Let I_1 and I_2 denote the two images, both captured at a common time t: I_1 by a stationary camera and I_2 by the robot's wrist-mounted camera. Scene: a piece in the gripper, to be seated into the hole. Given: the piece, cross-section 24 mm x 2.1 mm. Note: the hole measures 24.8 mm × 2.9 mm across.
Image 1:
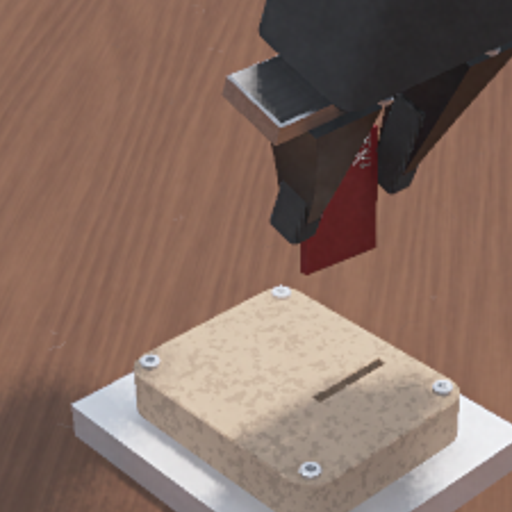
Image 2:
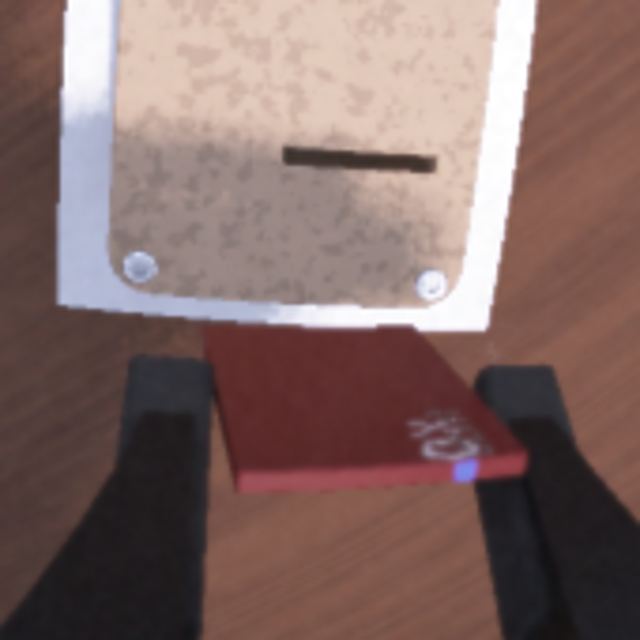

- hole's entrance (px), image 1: (349, 379)
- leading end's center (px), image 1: (339, 260)
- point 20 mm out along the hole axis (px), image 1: (350, 317)
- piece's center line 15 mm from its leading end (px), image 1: (339, 203)
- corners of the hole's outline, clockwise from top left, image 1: (312, 396), (378, 357), (385, 362), (320, 401)
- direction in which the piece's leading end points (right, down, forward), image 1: [0.00, 0.90, 0.43]
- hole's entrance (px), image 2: (361, 161)
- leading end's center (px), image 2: (309, 333)
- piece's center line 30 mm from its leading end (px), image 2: (382, 465)
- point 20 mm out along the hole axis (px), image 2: (380, 203)
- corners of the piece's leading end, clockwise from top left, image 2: (202, 324), (413, 322), (411, 339), (201, 341)
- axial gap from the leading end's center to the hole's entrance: 46 mm
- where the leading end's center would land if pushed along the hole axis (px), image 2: (287, 199)
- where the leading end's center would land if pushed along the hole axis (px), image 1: (338, 409)

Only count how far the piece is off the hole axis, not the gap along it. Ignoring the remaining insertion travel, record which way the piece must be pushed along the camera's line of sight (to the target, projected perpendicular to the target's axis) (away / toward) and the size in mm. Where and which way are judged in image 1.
Away, 13 mm

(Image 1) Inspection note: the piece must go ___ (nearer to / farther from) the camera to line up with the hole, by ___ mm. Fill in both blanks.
Farther from, 13 mm

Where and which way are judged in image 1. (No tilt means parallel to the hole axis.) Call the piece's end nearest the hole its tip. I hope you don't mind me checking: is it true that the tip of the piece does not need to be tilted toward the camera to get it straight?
Yes

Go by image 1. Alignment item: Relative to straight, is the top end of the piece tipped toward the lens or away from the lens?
The top end is tipped 9° away from the lens.

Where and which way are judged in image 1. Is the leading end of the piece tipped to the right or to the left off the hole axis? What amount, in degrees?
0 degrees

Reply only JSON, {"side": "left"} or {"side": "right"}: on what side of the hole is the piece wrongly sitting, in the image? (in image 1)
{"side": "left"}

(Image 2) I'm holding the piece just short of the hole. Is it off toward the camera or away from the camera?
It's off away from the camera.

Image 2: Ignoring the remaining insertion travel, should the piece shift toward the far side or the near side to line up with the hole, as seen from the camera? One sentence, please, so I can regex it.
It should shift toward the near side.
